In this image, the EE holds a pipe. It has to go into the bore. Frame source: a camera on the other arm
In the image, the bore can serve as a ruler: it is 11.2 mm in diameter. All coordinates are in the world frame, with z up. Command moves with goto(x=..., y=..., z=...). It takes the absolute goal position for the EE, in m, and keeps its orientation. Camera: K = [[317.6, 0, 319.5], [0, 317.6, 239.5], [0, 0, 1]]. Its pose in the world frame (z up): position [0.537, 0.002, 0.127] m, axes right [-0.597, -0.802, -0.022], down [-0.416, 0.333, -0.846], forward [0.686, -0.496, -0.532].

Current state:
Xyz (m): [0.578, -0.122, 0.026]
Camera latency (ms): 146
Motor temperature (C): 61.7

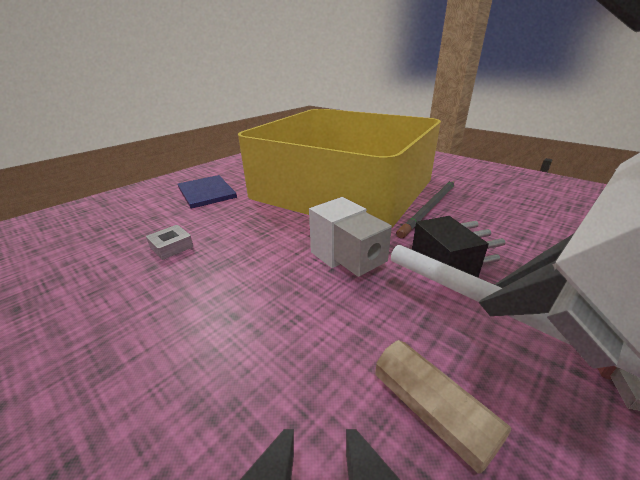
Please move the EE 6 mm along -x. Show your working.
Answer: Now at [0.578, -0.122, 0.026]
Move by [-0.006, 0.000, 0.000]
x: 0.578 - 0.006 = 0.572
y: -0.122 + 0.000 = -0.122
z: 0.026 + 0.000 = 0.026
=> goto(x=0.572, y=-0.122, z=0.026)

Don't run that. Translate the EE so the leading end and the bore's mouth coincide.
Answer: goto(x=0.594, y=-0.122, z=0.019)
